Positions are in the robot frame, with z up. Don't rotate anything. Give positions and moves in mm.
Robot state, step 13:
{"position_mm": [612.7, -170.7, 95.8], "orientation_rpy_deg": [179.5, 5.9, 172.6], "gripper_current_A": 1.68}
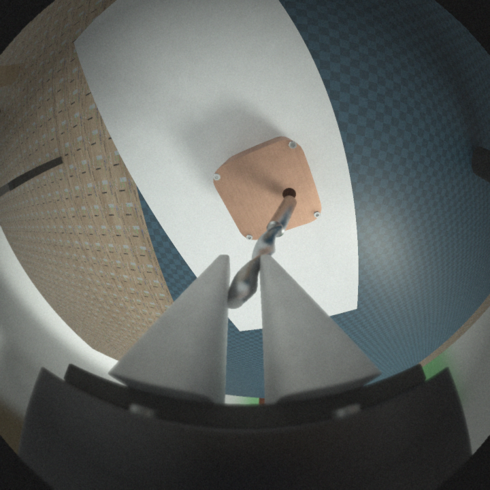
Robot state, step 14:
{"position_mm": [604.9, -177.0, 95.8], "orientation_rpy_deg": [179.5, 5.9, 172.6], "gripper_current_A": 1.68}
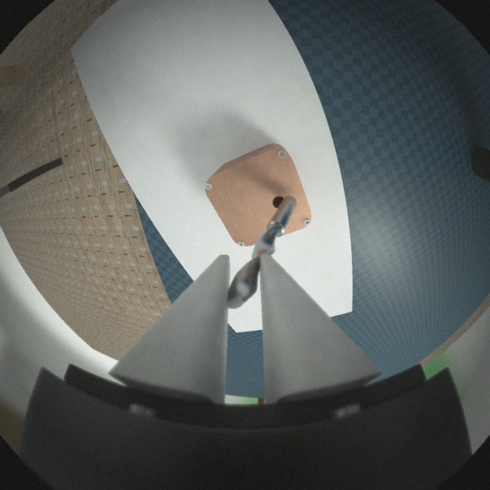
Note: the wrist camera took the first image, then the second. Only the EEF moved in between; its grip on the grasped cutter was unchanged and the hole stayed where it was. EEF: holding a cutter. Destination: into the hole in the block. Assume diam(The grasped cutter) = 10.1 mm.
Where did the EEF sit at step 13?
[612.7, -170.7, 95.8]
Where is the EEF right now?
[604.9, -177.0, 95.8]
